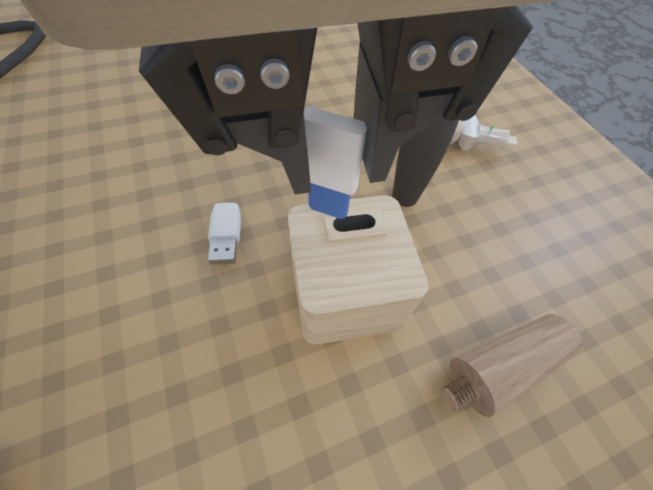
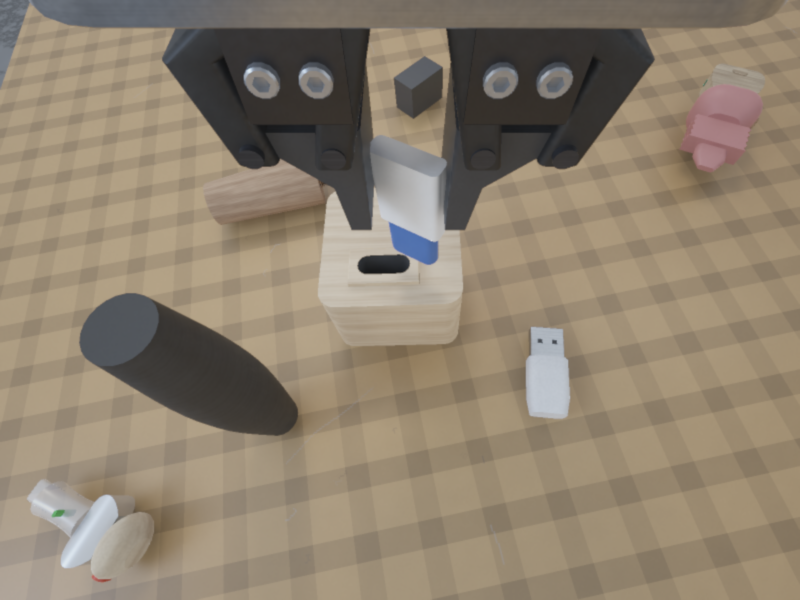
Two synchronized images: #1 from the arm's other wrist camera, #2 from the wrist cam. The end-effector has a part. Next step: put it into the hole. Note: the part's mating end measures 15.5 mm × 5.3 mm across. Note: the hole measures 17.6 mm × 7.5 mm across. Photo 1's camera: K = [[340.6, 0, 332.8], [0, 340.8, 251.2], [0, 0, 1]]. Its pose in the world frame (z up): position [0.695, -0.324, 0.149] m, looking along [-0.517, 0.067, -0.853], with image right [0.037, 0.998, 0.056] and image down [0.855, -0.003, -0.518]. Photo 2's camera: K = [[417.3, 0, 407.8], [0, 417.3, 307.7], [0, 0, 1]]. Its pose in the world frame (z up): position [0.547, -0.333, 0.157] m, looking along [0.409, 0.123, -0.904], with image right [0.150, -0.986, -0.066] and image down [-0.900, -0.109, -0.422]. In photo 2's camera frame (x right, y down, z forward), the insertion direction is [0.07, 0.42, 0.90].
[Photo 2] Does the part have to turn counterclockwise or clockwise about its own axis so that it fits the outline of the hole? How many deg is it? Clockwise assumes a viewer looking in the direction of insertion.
30.9° counterclockwise
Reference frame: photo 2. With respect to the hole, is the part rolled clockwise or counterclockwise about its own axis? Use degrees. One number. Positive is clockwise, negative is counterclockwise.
+30.9
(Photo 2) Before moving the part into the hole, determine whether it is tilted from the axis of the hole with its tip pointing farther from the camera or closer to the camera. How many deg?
0.0°
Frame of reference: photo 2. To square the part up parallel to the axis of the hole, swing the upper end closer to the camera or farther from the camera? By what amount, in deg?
0.0°
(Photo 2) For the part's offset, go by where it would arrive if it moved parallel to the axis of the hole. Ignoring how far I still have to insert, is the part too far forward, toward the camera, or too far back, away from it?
It's too far forward.
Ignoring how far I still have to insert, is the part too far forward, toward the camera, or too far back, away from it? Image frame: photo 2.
It's too far forward.
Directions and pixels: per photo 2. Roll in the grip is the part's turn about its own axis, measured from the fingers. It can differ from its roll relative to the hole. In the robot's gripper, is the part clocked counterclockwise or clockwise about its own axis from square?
Clockwise
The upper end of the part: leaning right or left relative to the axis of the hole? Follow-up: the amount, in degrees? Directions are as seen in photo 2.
0.0°
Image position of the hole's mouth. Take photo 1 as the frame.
(354, 222)
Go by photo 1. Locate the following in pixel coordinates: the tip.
(328, 209)
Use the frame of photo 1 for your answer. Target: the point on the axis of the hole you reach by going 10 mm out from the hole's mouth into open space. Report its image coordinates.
(357, 207)
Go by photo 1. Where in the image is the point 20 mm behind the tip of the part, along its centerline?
(330, 170)
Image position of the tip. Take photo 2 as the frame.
(415, 251)
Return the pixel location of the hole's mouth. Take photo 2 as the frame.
(383, 264)
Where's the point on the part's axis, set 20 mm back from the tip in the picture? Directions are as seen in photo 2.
(411, 210)
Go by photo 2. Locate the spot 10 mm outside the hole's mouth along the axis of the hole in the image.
(379, 247)
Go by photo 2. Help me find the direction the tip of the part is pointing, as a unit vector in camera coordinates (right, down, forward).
[0.07, 0.42, 0.90]
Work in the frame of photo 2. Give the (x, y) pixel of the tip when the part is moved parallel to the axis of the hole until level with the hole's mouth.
(416, 266)
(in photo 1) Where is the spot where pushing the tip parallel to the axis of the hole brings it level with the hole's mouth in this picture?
(327, 223)
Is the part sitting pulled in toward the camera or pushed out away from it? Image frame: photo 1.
Pulled in toward the camera, 2 mm.
